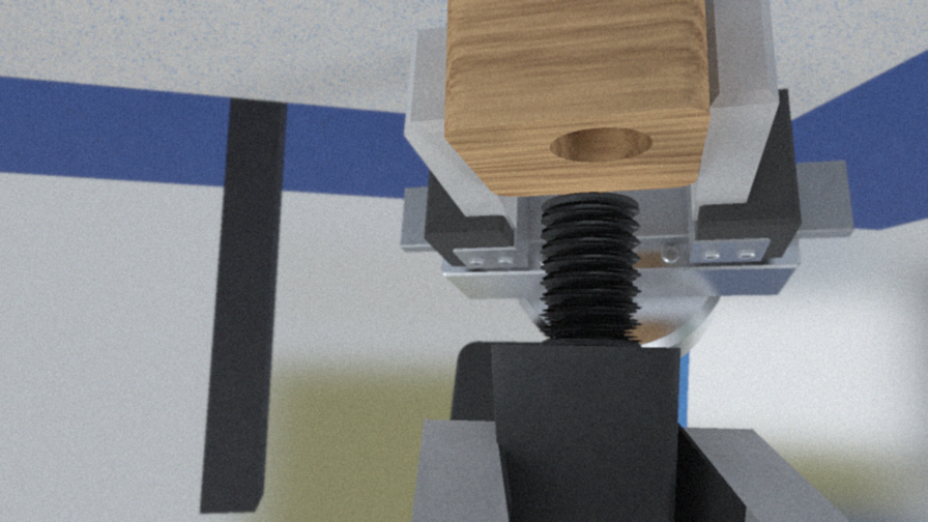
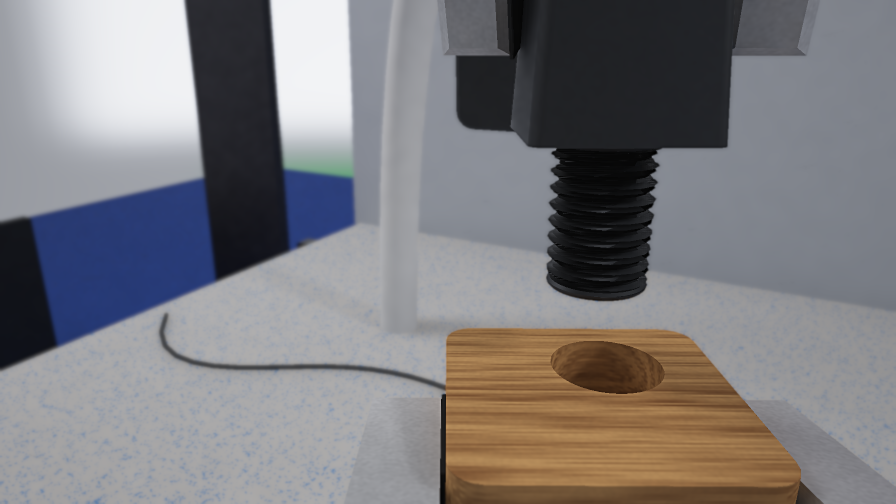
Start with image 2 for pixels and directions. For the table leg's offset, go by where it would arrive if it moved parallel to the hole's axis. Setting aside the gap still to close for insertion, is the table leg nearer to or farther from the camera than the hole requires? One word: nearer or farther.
farther
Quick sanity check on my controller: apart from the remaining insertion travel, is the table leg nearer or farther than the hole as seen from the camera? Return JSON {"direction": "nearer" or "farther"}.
{"direction": "farther"}
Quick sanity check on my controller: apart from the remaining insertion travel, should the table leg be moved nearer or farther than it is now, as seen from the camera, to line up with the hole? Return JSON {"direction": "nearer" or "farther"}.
{"direction": "nearer"}
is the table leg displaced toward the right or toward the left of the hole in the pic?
toward the left
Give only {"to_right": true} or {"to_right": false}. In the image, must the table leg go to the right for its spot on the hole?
{"to_right": true}
